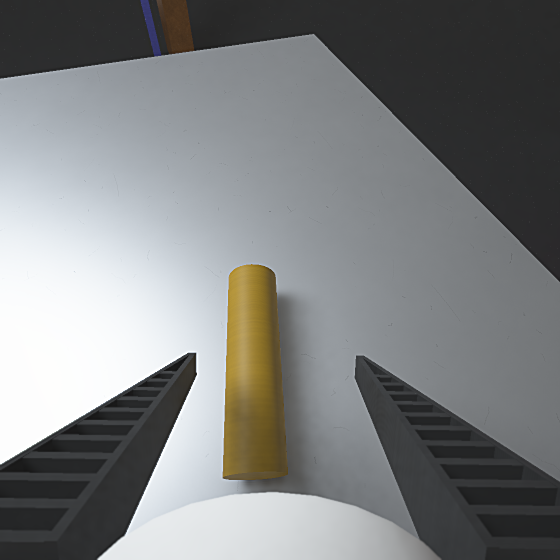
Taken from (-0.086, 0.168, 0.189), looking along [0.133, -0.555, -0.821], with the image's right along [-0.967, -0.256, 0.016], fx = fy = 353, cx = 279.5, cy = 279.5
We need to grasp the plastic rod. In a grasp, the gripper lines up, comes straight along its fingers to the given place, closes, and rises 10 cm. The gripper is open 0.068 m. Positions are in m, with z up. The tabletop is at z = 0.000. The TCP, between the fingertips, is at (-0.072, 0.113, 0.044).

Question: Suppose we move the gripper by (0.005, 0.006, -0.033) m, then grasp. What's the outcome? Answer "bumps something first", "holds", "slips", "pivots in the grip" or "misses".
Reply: holds

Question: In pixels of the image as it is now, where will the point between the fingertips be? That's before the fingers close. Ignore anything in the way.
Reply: (262, 397)
